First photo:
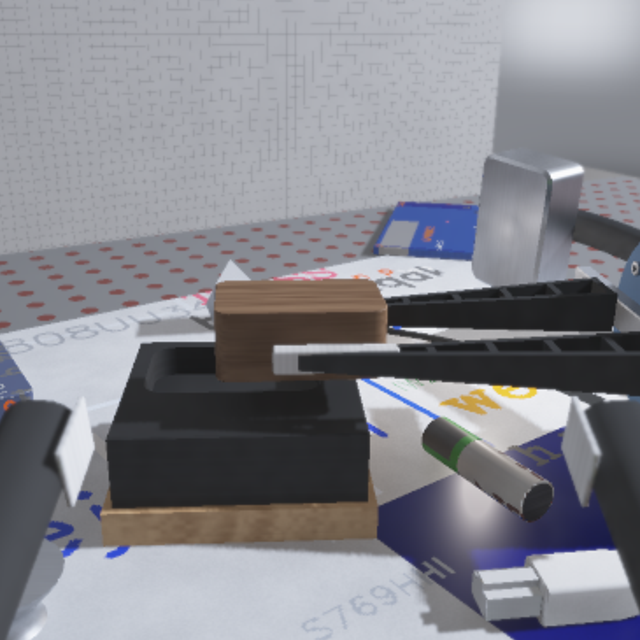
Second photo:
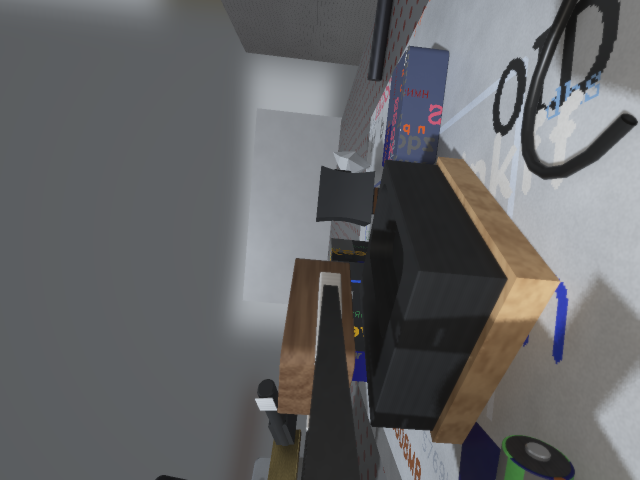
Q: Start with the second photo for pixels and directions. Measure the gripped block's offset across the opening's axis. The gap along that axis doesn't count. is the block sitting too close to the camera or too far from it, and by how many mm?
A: too close to the camera, 1 mm
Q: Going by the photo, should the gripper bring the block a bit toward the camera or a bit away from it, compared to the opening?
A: A bit away from the camera, 1 mm.
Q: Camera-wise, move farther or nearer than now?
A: Farther
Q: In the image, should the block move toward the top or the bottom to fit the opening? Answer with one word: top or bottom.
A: top
